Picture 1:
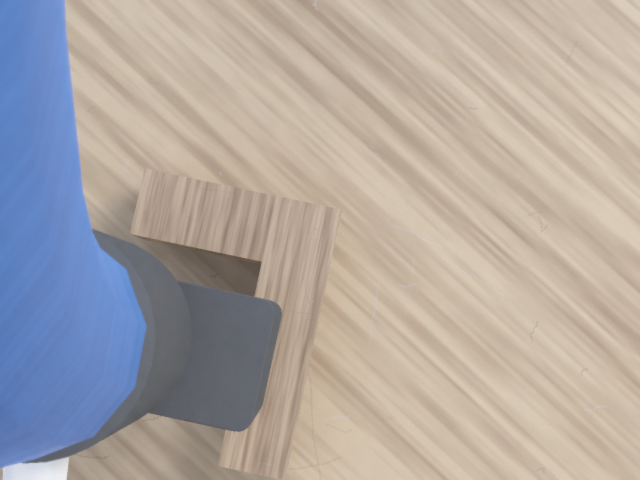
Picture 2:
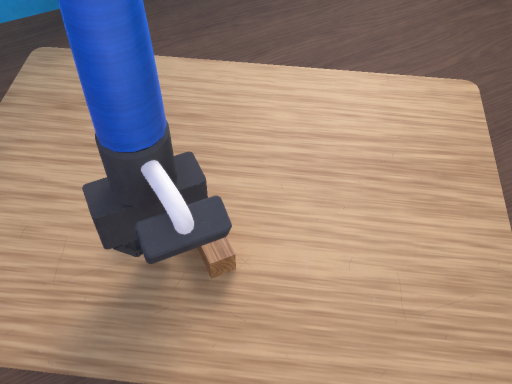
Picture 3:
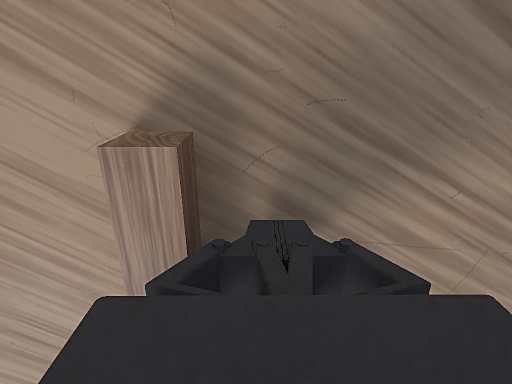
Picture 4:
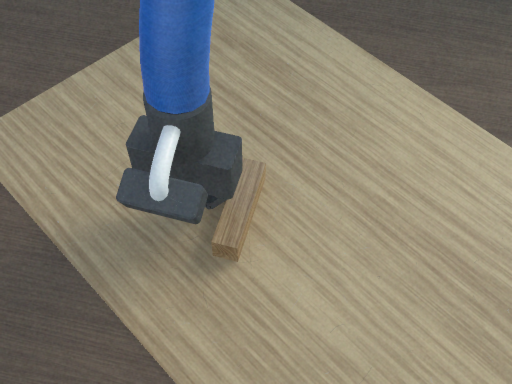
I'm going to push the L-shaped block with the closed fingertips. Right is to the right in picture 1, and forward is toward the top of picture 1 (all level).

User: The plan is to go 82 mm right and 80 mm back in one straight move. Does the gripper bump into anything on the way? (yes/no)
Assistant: yes
